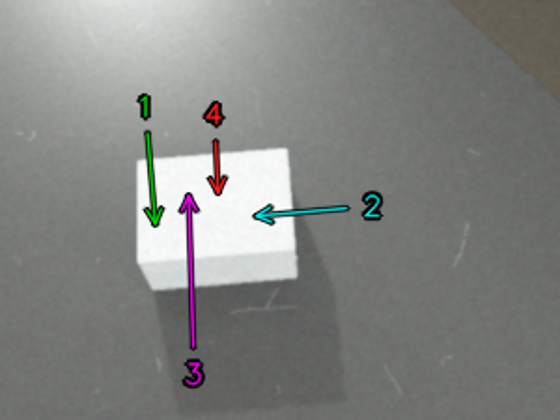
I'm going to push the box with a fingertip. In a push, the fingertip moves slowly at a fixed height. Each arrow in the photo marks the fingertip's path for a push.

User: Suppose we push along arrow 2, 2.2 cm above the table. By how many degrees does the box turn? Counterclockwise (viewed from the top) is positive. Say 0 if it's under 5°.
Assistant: 0
